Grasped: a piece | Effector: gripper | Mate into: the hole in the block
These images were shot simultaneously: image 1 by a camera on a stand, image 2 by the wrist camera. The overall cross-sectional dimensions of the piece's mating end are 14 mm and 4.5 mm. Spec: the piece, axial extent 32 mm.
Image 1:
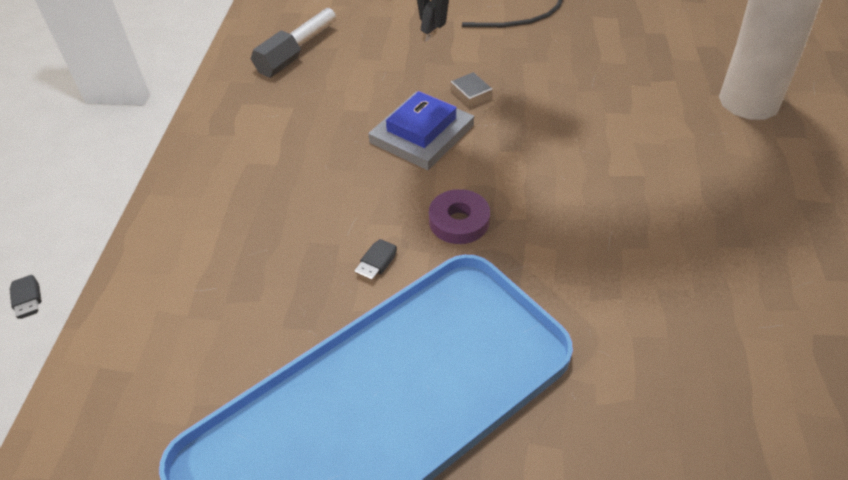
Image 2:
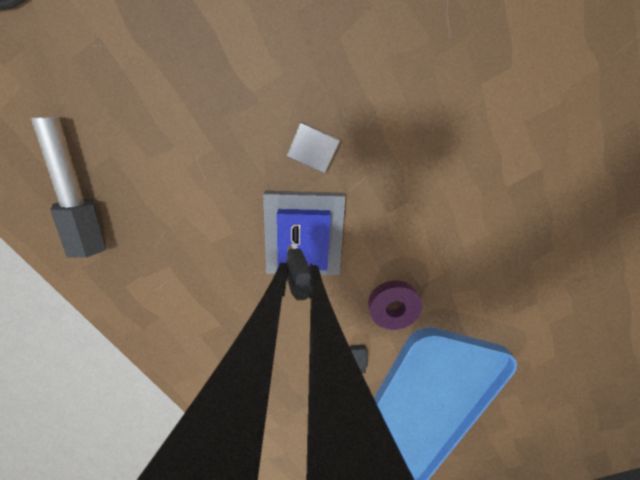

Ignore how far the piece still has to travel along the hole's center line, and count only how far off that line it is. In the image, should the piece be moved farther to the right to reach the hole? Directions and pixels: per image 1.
No

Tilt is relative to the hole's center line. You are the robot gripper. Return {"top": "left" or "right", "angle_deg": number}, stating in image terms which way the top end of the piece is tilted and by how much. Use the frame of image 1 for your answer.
{"top": "right", "angle_deg": 10}

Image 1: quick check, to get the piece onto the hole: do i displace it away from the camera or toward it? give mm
toward the camera, 10.4 mm

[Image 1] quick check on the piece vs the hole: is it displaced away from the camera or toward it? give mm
away from the camera, 10.4 mm

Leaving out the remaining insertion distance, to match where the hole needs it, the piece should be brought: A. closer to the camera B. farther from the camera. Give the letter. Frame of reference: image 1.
A

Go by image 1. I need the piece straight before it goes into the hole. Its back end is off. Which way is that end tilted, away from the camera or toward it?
Toward the camera.
